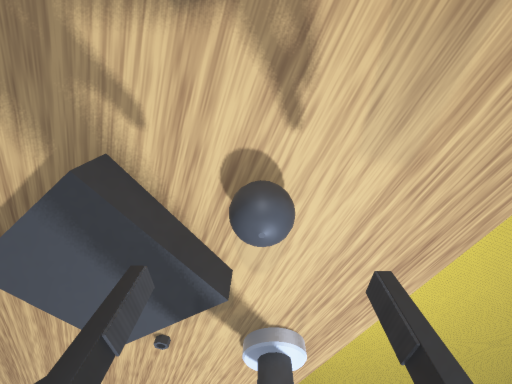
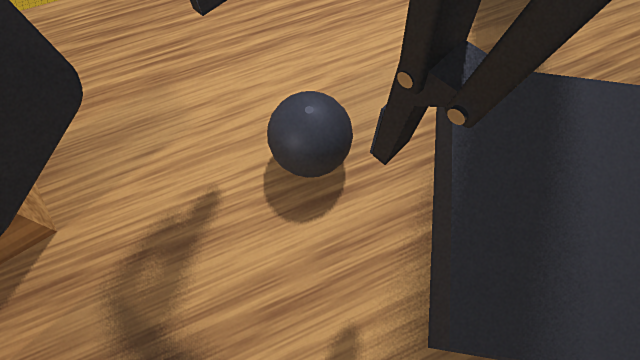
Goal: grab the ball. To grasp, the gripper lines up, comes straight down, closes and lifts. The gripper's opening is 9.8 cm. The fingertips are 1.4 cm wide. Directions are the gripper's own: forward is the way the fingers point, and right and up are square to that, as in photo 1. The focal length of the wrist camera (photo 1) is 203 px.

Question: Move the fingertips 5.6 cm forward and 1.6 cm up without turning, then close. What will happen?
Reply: It slips out as the fingers close.
